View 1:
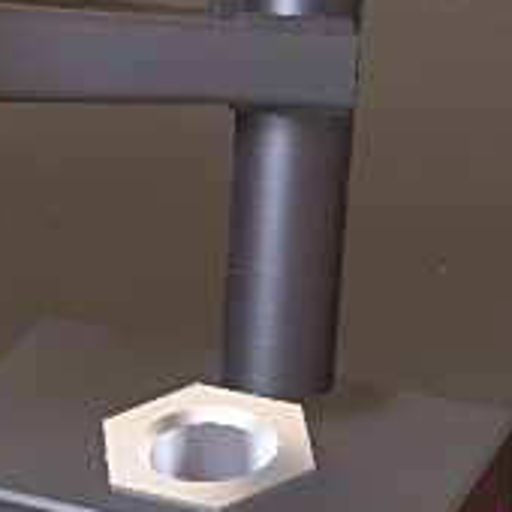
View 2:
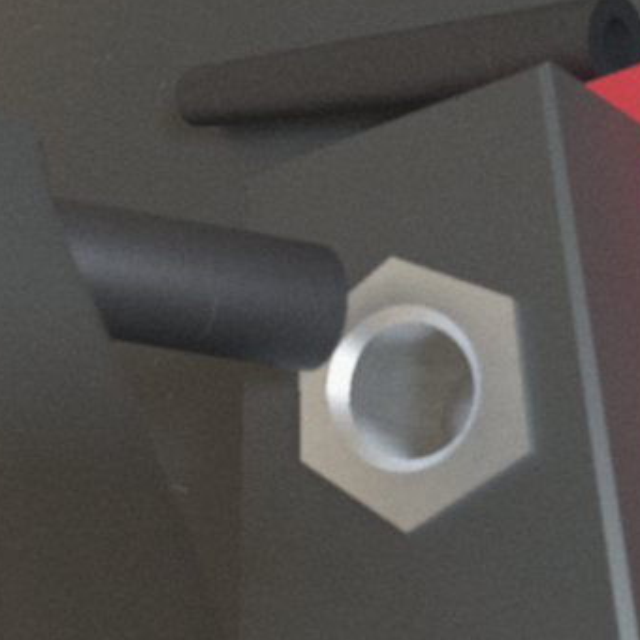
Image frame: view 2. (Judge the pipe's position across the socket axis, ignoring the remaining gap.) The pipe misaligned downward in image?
No
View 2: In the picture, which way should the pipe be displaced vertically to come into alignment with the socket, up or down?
Down
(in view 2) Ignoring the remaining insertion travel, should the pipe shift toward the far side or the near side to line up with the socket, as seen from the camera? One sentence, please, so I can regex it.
It should shift toward the near side.
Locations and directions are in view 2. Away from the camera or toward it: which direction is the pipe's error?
Away from the camera.
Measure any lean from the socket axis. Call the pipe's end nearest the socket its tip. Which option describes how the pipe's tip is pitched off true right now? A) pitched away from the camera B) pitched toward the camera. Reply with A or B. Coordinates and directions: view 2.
B
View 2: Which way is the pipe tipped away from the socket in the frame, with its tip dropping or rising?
rising
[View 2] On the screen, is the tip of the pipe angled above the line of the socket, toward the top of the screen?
Yes
